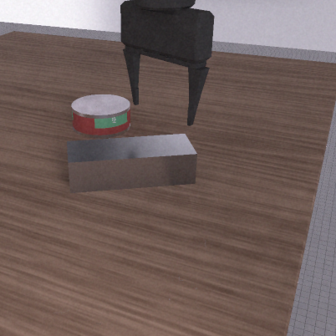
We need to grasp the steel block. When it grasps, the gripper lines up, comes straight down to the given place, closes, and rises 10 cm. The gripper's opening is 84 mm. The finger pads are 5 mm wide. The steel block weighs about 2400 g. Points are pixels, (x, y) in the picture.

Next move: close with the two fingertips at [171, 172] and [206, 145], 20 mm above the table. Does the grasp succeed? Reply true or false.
false
